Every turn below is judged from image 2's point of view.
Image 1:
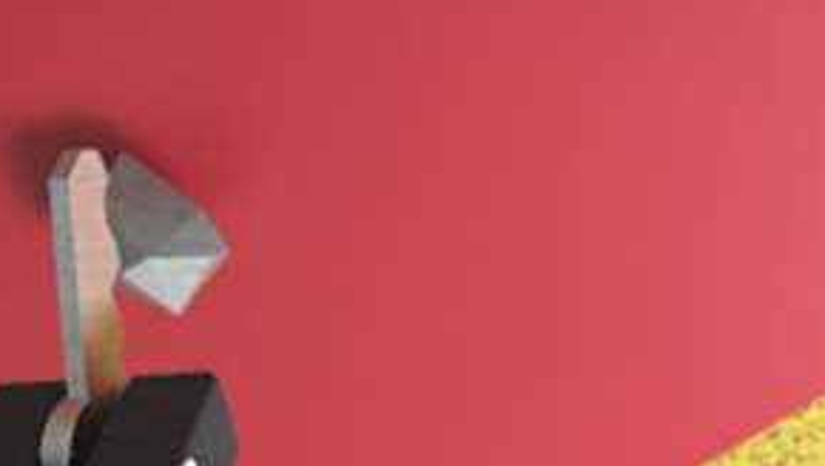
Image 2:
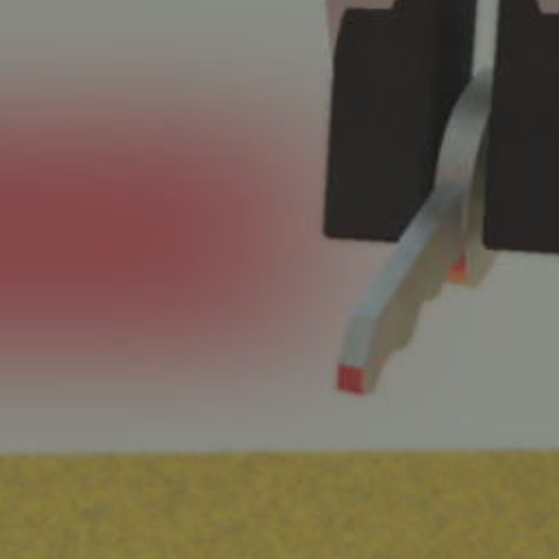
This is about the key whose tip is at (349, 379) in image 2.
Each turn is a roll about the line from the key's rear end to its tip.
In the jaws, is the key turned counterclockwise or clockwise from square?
Clockwise
